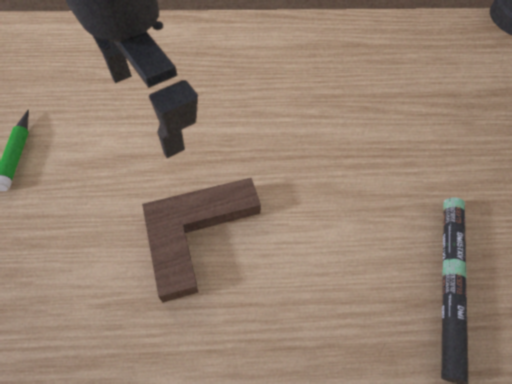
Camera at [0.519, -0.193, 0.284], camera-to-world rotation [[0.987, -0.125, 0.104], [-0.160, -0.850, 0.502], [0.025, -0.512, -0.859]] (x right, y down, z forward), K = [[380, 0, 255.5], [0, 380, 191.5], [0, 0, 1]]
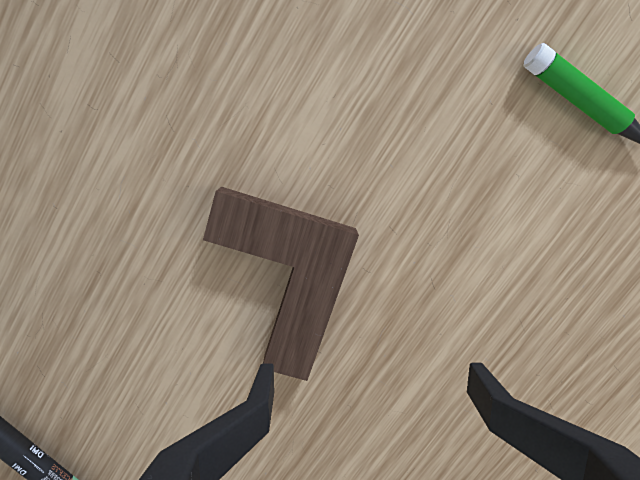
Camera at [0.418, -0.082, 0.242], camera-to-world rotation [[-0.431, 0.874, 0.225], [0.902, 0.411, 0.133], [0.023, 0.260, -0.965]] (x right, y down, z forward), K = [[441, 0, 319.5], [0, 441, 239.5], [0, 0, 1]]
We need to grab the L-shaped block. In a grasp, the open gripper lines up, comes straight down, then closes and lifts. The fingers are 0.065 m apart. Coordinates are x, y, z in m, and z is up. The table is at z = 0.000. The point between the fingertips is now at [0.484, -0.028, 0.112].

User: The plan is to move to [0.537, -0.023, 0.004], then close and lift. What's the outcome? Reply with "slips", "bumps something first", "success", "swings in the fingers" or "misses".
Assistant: success

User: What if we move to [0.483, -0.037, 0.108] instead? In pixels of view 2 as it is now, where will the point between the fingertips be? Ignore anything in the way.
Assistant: [348, 358]

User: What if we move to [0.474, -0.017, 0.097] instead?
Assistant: [404, 344]

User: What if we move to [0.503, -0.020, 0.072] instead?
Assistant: [355, 370]

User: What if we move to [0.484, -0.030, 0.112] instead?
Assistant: [366, 376]
